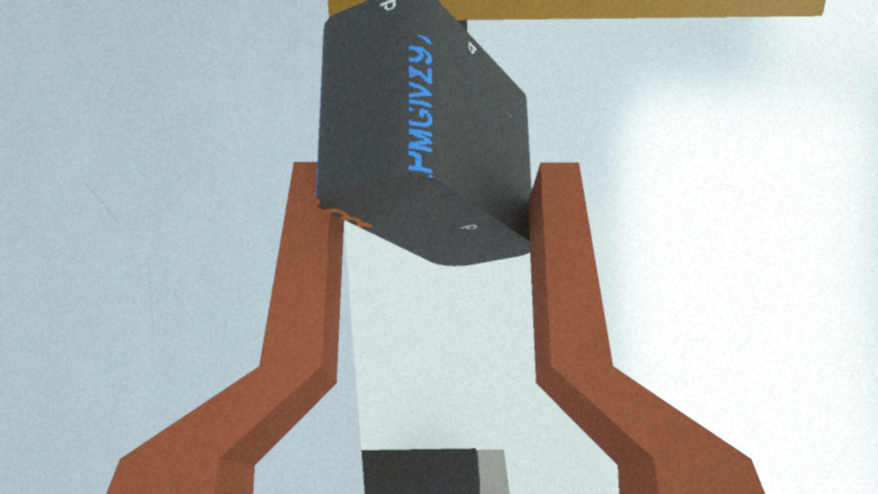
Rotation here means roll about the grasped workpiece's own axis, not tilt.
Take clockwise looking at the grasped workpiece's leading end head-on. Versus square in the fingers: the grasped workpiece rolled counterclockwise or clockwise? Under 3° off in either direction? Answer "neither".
clockwise
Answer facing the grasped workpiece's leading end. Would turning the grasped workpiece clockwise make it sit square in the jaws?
no
